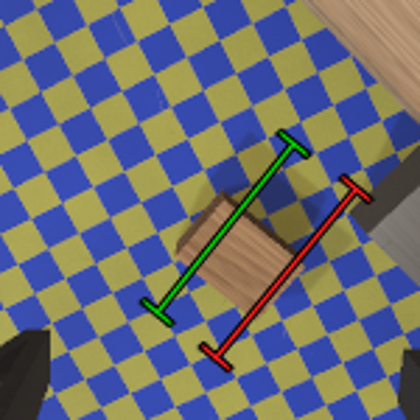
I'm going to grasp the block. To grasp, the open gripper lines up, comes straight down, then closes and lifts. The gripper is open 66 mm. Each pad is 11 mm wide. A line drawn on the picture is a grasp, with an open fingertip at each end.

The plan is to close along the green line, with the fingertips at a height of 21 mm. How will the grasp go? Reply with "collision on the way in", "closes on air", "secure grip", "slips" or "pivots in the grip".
closes on air
